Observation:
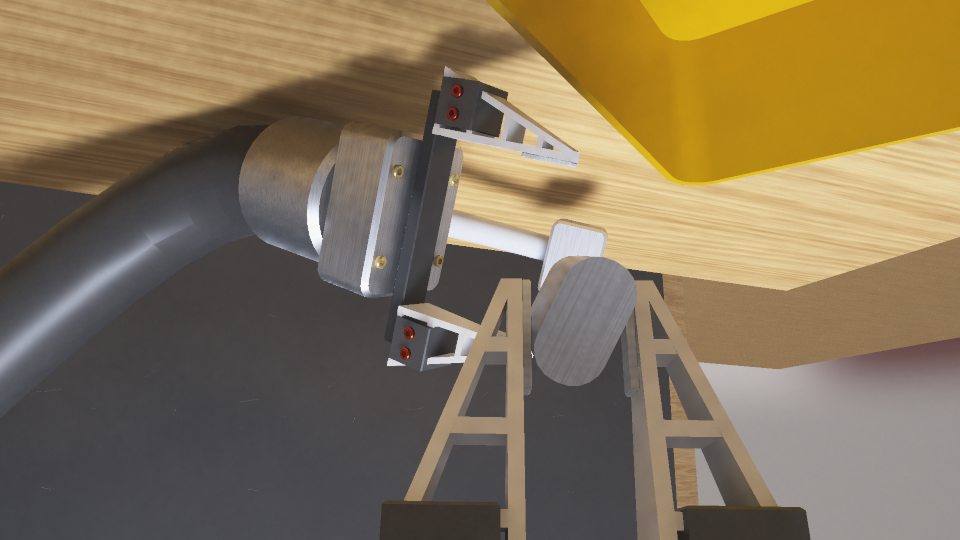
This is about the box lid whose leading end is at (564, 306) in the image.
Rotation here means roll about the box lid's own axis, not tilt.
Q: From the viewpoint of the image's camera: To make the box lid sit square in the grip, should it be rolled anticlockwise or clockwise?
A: anticlockwise
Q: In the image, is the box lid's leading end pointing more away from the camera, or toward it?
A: away
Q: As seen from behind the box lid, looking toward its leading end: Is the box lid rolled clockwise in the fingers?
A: yes
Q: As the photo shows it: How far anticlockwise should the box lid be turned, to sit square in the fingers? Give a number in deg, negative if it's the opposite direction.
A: 25.5
